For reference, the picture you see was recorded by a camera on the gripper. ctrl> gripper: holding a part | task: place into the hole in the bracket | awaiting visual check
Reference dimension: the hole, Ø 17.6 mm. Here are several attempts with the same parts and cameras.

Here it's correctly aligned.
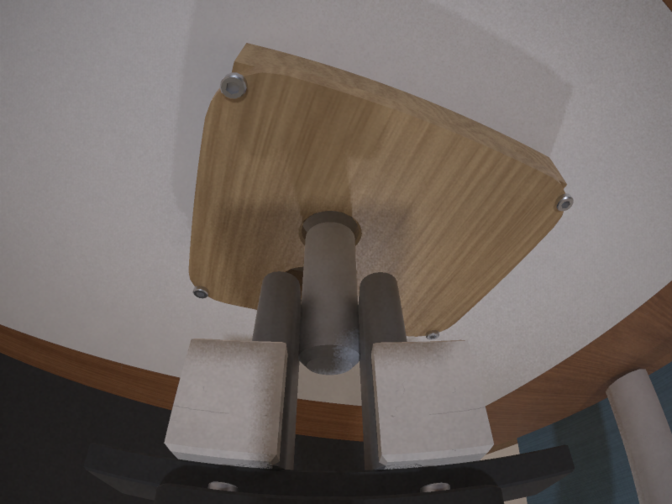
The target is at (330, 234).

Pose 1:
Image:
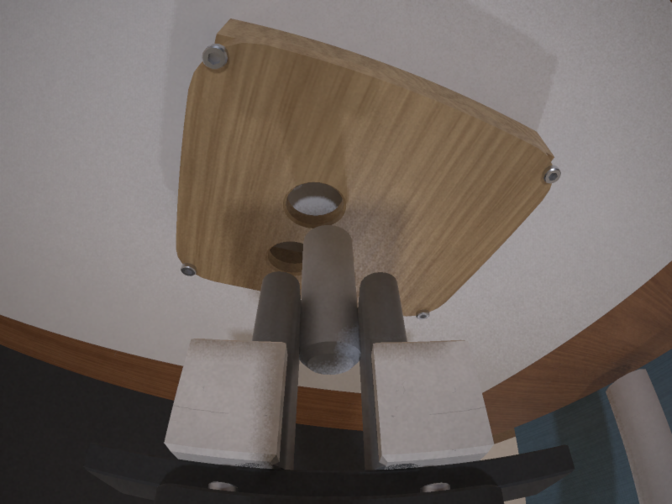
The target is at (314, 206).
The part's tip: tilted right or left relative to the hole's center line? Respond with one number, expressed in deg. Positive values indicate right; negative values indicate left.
-1
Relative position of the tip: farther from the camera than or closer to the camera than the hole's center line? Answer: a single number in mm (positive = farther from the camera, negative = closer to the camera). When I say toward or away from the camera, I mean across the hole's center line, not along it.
7.4

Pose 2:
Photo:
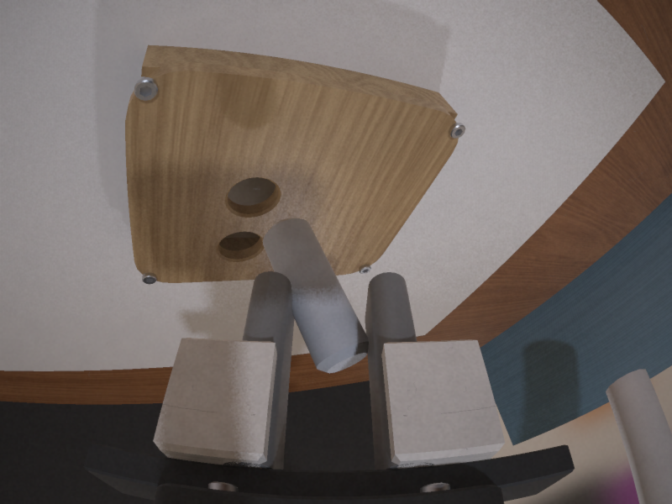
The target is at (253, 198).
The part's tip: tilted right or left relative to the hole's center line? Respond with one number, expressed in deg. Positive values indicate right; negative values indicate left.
-8
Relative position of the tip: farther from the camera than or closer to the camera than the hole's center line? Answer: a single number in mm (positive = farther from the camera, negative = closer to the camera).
-5.9

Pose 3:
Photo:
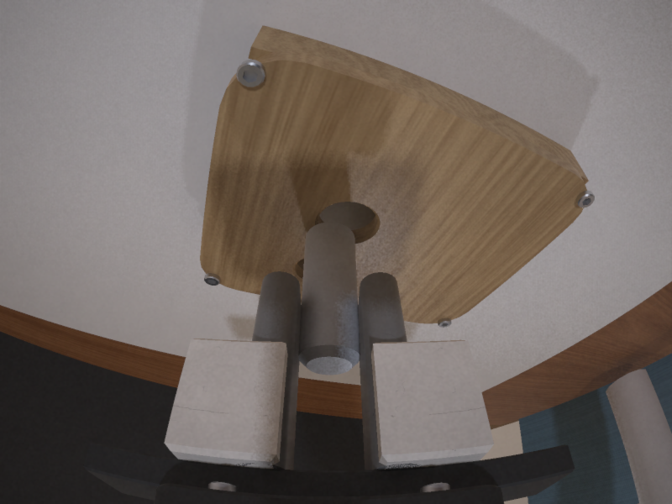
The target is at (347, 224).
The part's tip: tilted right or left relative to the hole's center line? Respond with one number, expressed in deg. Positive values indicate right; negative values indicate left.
-1
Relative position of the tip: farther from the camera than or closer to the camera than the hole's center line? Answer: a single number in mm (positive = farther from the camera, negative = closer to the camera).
4.2

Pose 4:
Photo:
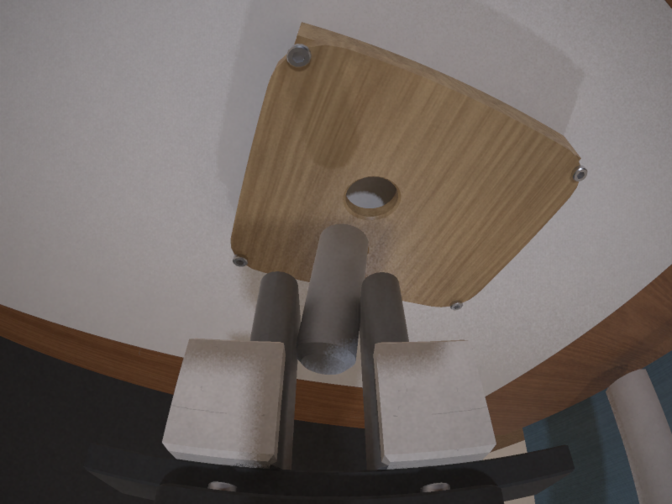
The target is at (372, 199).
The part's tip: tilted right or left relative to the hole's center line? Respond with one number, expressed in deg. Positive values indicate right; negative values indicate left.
8
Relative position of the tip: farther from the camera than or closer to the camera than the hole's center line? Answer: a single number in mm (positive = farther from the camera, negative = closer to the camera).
1.4

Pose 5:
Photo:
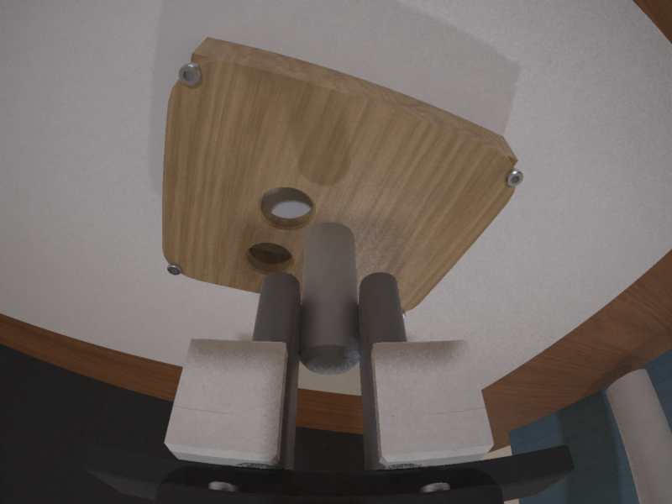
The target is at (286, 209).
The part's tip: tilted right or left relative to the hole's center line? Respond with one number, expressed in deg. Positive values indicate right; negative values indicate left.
0
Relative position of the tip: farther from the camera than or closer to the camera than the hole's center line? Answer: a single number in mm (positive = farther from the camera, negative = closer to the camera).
-1.6

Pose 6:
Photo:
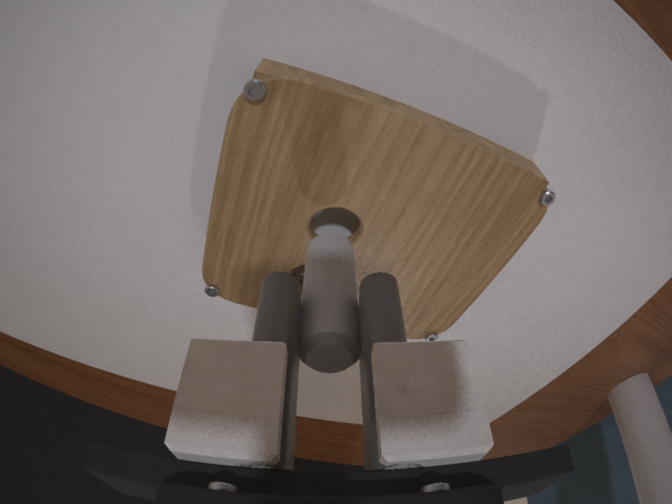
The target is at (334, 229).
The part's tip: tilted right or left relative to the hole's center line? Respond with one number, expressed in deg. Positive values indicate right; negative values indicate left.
0
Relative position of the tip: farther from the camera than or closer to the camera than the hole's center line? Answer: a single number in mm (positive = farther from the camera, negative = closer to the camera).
-1.0

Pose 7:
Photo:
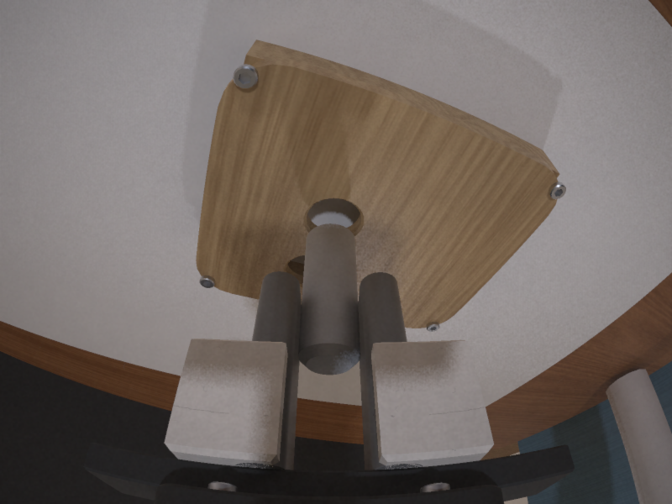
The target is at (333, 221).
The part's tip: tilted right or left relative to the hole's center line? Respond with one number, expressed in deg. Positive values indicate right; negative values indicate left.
0
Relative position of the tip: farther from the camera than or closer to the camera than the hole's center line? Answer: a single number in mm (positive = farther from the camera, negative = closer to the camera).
0.0
